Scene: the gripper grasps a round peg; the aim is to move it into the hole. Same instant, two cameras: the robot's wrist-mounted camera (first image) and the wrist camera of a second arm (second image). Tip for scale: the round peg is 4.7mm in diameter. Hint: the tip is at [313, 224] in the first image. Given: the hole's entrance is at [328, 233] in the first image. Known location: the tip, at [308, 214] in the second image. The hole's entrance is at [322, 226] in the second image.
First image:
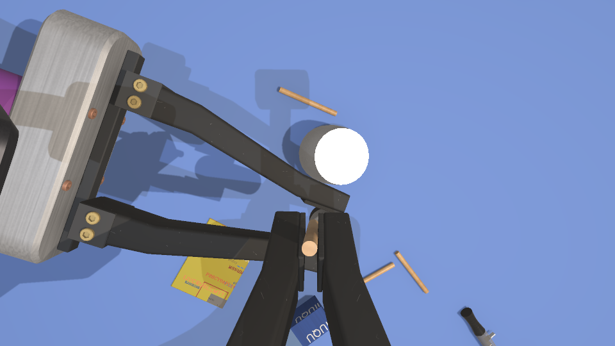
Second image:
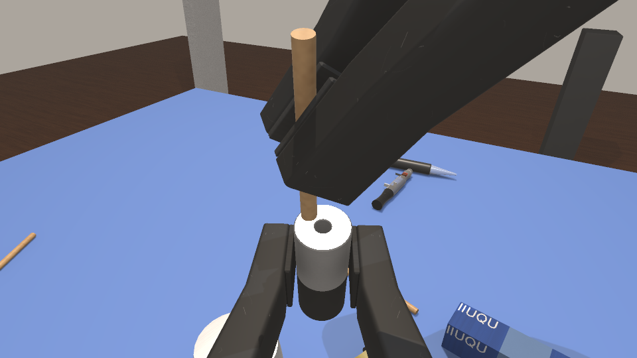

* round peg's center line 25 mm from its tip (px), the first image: [312, 233]
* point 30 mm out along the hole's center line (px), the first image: [331, 246]
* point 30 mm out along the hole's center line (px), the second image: [324, 160]
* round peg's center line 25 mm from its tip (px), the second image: [306, 150]
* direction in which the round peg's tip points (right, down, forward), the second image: [0.00, 0.69, 0.73]
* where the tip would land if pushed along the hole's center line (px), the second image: [309, 249]
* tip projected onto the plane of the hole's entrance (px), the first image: [313, 219]
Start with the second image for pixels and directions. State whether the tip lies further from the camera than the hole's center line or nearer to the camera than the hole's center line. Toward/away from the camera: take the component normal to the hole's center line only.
nearer
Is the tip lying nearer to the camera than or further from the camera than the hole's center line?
nearer
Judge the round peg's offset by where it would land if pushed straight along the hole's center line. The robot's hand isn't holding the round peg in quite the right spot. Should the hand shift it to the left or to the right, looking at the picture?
It should shift it to the right.
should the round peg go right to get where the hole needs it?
yes
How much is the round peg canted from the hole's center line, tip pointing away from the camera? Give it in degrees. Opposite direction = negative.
1
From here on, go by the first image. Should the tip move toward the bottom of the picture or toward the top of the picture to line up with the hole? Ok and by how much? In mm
7 mm down
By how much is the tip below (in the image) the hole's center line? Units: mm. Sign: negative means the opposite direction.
-7
